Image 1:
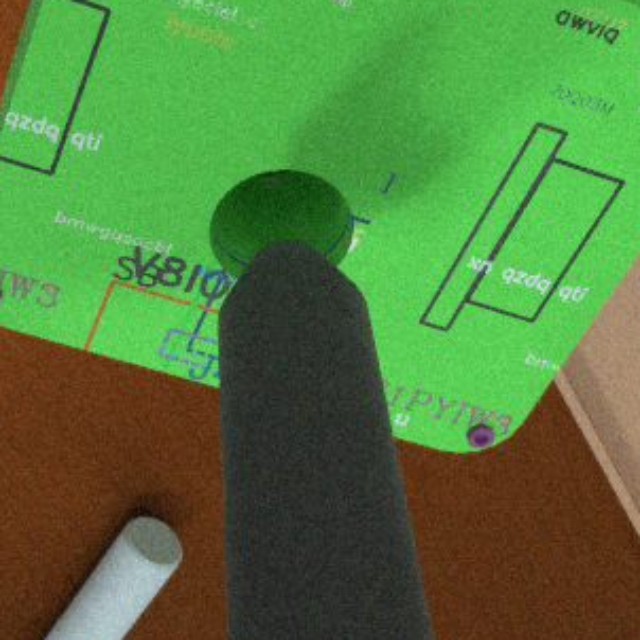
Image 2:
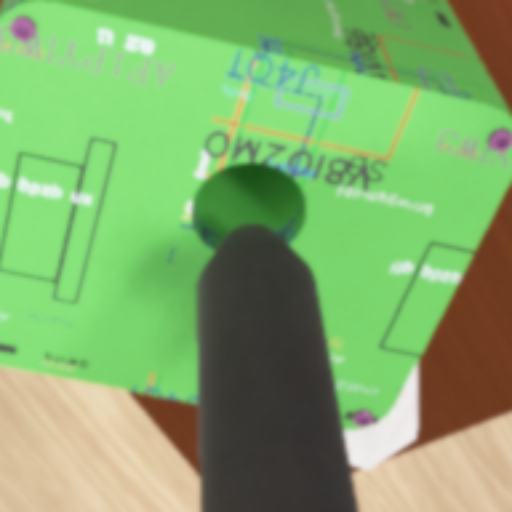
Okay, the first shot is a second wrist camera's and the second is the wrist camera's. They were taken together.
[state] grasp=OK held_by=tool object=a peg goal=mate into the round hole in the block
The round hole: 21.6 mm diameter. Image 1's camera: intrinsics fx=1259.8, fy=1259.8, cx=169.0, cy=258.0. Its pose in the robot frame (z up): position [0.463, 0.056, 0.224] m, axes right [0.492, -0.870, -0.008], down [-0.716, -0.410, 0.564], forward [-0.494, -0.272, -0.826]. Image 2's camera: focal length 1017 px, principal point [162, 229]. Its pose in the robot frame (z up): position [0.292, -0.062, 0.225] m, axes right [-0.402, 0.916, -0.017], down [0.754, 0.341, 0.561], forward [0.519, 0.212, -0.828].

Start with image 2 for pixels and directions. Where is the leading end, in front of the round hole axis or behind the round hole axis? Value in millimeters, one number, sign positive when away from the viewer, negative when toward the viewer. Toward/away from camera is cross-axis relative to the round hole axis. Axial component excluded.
1

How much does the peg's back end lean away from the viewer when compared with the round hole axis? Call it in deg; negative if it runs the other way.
0
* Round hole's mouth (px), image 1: [281, 232]
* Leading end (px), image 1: [287, 271]
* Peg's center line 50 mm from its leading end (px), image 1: [317, 534]
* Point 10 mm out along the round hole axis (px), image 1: [285, 270]
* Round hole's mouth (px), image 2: [248, 212]
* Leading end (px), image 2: [251, 249]
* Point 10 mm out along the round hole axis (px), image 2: [251, 243]
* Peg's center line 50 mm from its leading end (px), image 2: [273, 462]
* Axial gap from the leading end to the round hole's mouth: 11 mm
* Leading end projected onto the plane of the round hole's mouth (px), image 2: [248, 215]
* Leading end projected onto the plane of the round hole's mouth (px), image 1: [282, 228]
